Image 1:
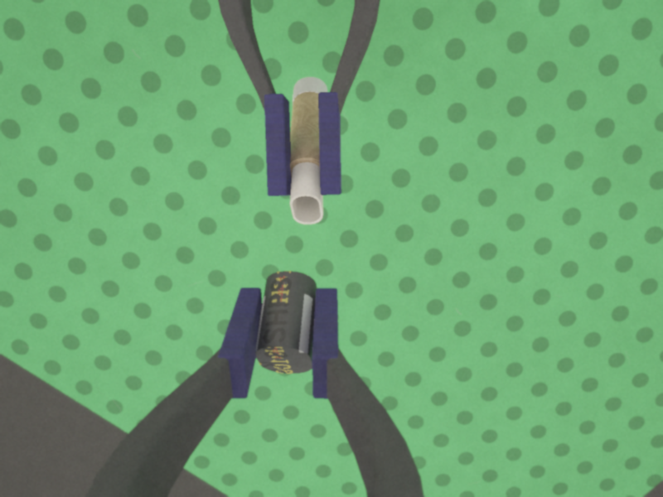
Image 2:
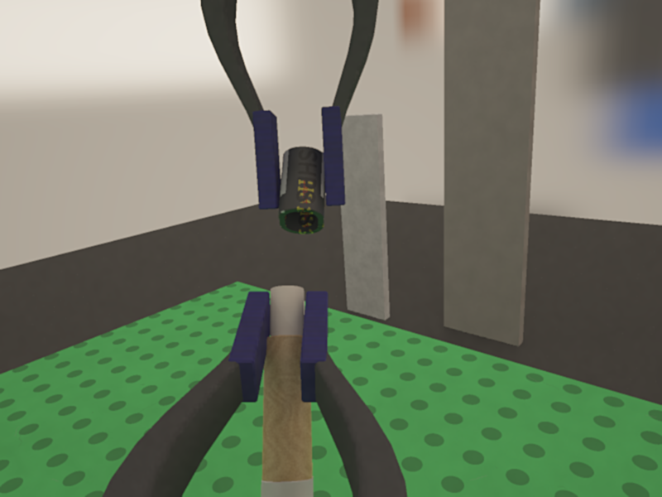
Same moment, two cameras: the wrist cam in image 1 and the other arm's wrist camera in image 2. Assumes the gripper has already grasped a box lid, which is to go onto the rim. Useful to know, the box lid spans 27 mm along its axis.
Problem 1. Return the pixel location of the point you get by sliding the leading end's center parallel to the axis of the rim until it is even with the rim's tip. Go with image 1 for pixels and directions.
(296, 223)
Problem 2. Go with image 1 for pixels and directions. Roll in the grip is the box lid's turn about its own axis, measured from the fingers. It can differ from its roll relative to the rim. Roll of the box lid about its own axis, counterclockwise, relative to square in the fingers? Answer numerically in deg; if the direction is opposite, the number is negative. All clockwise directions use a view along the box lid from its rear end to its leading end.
5
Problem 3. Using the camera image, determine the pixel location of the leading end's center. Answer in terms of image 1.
(292, 287)
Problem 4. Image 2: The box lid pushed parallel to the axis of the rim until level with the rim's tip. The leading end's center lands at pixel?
(302, 297)
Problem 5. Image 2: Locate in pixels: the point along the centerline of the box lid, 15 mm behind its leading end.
(303, 187)
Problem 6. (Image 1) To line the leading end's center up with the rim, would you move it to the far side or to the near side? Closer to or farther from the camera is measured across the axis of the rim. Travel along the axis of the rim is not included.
Near side
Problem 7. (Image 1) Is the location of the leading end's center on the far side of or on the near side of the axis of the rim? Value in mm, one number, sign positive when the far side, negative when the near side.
8.0
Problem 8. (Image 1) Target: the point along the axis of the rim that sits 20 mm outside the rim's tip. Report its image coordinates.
(304, 253)
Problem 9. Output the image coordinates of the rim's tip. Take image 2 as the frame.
(287, 292)
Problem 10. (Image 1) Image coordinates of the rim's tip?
(306, 209)
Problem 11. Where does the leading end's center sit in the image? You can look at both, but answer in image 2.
(301, 222)
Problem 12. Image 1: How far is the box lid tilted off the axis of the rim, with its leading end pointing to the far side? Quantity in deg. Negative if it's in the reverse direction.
-3
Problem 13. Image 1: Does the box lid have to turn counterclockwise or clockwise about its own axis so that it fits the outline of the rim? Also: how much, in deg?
0 degrees
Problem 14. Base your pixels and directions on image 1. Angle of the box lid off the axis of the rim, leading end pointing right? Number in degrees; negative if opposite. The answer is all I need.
3
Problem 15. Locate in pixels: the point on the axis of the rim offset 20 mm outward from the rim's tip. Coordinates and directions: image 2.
(287, 238)
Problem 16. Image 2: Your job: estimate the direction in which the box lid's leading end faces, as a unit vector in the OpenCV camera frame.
[-0.03, 0.92, -0.38]
